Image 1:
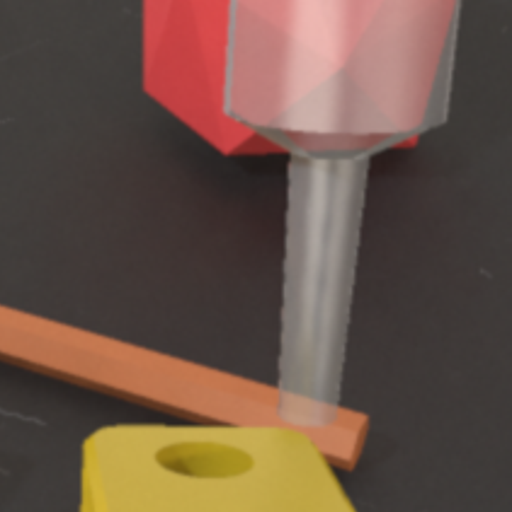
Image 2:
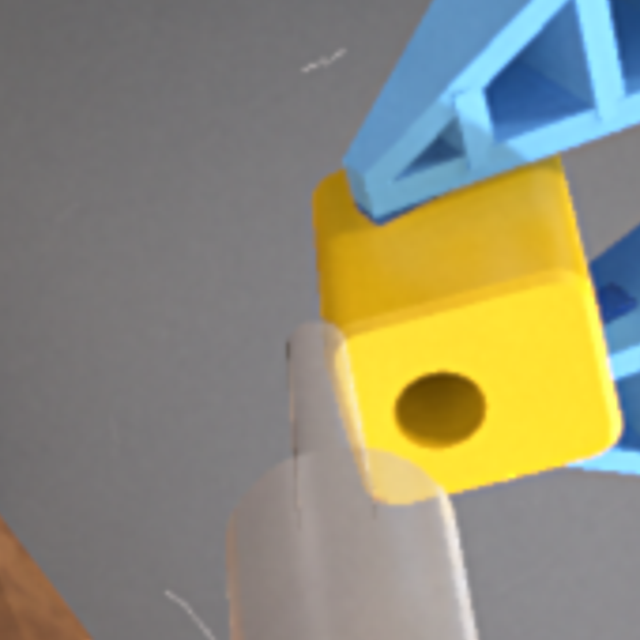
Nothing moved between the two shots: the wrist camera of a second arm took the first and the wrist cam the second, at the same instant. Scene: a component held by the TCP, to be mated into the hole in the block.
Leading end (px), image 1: (306, 416)
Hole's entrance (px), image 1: (204, 459)
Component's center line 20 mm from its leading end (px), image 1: (327, 177)
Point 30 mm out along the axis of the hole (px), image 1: (229, 65)
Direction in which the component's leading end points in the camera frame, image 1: [0.00, 0.93, 0.37]
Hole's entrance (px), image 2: (439, 410)
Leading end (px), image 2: (315, 346)
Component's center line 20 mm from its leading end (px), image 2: (335, 498)
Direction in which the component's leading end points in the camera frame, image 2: [-0.03, -0.70, 0.71]
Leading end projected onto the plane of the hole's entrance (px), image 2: (315, 341)
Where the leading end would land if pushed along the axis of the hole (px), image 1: (306, 424)
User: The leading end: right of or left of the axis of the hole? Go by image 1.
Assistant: Right
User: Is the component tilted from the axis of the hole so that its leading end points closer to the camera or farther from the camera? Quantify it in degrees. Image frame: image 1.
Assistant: 1 deg farther
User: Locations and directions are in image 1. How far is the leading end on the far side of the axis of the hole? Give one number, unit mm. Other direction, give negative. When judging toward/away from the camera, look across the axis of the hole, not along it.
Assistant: 10
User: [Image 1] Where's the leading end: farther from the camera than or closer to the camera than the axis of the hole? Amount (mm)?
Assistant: 10 mm farther
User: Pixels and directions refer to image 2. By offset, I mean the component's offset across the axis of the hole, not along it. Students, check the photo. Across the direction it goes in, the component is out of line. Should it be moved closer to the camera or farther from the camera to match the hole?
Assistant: Farther
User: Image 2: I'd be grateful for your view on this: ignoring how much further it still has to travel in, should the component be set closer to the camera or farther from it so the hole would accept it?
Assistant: farther
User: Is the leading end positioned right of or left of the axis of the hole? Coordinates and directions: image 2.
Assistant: Left
